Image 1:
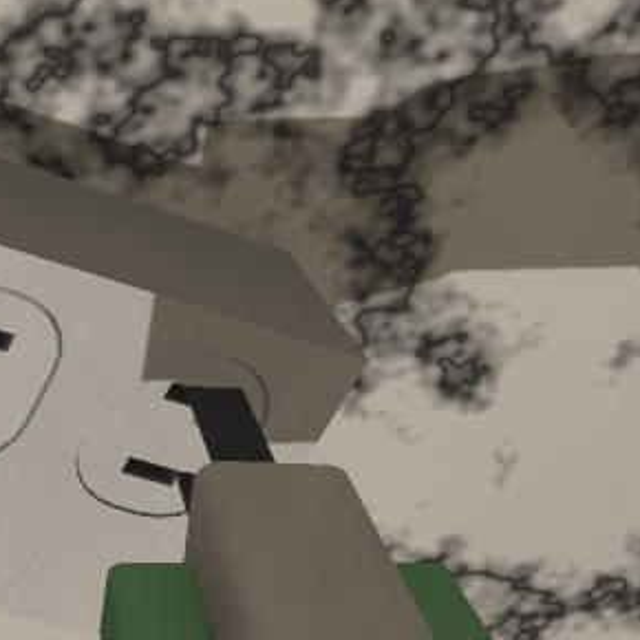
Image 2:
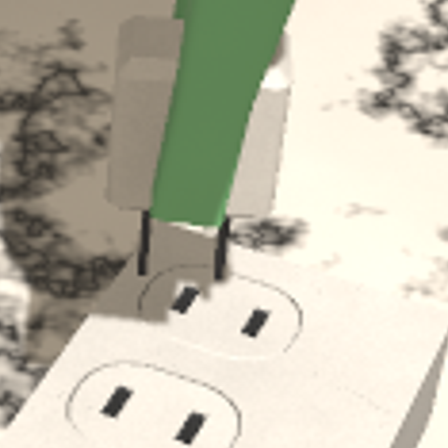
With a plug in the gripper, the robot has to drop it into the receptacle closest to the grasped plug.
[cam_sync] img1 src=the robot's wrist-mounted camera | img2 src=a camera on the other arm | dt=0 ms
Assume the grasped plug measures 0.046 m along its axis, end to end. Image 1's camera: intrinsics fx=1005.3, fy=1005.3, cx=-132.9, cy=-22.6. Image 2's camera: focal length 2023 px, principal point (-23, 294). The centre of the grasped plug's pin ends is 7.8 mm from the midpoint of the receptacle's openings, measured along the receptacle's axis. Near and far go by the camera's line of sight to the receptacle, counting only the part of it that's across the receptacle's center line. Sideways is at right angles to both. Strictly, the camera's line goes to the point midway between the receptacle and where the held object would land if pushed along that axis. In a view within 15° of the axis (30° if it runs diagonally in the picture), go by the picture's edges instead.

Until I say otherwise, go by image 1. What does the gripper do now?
Tilt the plug's rear end 3.5° to the right and 2.8° further from the camera, pivoting on its tip. Turn it 20.8° clockwise, as seen from its rear end. Move the plug 4 mm to the left and 6 mm further from the camera. Then guide it straight in.
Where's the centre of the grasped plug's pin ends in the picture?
(208, 433)
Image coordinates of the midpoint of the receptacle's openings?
(172, 435)
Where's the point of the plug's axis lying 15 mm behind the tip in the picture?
(247, 537)
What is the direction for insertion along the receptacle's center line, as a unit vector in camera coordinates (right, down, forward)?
[-0.03, -0.32, 0.95]
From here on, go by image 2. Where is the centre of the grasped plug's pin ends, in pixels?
(180, 266)
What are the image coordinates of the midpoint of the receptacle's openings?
(220, 311)
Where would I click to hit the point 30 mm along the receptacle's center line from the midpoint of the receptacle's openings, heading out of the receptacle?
(242, 166)
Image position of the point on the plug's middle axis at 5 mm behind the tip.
(182, 244)
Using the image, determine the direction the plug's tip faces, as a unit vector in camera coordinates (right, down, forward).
[-0.01, 0.73, 0.69]
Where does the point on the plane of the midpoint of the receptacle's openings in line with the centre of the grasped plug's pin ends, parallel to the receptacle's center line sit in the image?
(175, 302)
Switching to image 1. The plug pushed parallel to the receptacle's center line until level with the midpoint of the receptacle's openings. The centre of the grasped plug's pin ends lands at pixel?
(186, 388)
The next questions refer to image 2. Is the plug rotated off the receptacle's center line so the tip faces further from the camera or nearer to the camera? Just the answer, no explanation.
Further
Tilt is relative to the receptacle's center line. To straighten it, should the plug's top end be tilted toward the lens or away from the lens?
Away from the lens, 4.4 degrees.
